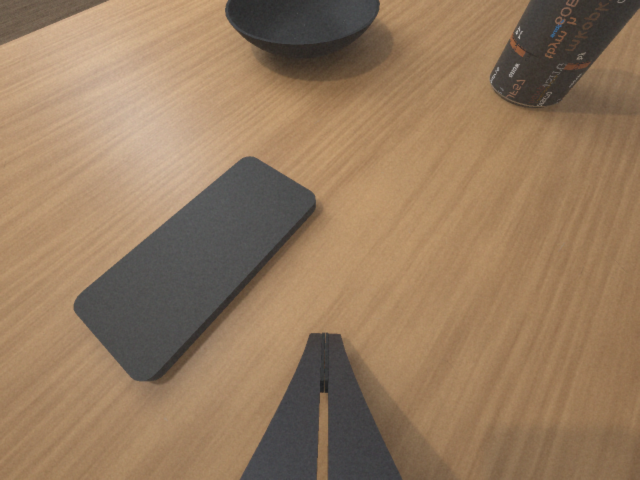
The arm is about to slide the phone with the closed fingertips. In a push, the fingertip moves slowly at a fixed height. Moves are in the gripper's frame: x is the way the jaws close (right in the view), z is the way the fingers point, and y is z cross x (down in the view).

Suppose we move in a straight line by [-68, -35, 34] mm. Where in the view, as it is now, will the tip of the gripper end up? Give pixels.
[220, 255]

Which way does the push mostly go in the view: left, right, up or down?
left

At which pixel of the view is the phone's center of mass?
[209, 248]

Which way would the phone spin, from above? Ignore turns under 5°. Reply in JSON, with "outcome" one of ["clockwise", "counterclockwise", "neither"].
{"outcome": "neither"}

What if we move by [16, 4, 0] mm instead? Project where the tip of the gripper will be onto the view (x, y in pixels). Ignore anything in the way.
[354, 344]

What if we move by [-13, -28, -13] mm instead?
[298, 304]

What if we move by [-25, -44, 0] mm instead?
[277, 260]
